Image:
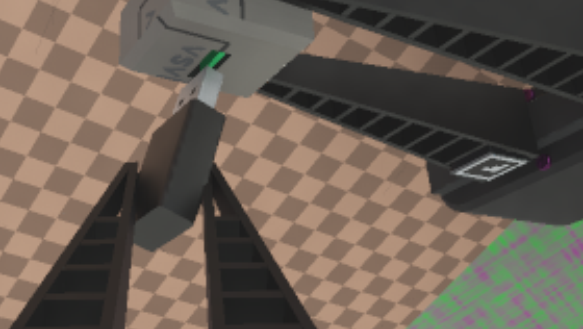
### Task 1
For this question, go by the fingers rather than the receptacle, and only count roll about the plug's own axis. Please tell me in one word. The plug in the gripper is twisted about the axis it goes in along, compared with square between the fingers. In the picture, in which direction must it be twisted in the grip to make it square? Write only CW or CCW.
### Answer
CCW

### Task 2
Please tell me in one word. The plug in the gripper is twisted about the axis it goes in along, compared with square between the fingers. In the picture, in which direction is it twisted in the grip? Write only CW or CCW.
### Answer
CW

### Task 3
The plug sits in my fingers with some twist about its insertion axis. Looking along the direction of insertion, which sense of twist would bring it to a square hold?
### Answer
Counterclockwise

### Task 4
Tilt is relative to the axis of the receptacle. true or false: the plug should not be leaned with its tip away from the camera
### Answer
true

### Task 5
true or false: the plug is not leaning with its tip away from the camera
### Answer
false

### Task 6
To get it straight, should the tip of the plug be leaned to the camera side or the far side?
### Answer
Lean it 11.0° to the camera side.

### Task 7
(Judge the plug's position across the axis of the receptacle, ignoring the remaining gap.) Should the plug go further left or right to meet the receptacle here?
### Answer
right

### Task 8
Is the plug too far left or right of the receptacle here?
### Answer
left

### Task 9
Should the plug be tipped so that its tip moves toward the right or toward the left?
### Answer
Its tip should move toward the left.

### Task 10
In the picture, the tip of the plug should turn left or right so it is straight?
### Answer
left

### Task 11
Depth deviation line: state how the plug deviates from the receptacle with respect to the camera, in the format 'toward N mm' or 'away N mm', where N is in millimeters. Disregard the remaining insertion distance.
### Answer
away 4 mm
